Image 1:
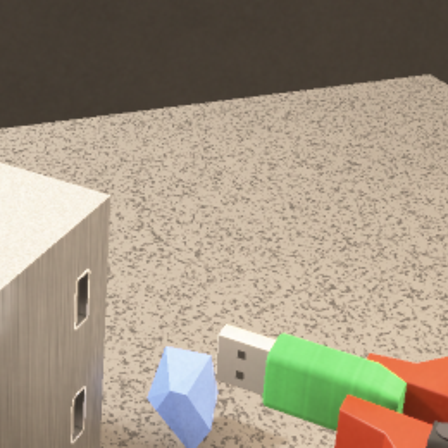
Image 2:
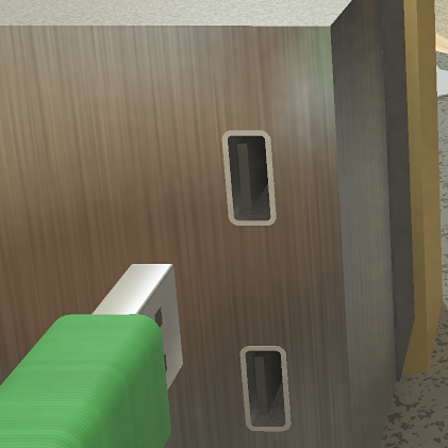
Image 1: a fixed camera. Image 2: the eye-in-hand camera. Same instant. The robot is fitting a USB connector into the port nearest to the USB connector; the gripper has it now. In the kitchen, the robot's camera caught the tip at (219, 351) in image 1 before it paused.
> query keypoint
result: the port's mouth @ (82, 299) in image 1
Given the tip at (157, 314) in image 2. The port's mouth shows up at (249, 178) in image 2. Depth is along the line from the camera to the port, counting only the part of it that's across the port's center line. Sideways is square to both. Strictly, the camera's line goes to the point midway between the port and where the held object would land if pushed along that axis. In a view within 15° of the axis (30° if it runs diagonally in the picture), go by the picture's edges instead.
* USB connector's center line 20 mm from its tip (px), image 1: (307, 380)
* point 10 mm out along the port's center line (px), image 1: (119, 312)
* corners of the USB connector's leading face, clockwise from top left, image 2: (131, 262), (174, 262), (183, 364), (141, 364)
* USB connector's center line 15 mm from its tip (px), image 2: (101, 397)
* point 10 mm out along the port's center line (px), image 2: (227, 208)
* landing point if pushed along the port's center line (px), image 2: (250, 184)
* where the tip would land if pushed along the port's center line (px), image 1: (82, 302)
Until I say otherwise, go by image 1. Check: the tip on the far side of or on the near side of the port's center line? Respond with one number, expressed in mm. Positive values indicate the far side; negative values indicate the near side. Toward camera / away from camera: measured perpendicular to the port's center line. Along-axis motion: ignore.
+0.6
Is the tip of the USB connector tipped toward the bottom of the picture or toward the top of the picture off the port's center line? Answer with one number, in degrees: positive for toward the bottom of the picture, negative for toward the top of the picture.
+1
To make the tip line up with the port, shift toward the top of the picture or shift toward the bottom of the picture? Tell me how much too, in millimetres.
0.7 mm up
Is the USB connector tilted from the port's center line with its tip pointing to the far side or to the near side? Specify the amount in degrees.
1 degree to the near side
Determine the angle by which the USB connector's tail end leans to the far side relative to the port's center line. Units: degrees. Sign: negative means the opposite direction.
+1
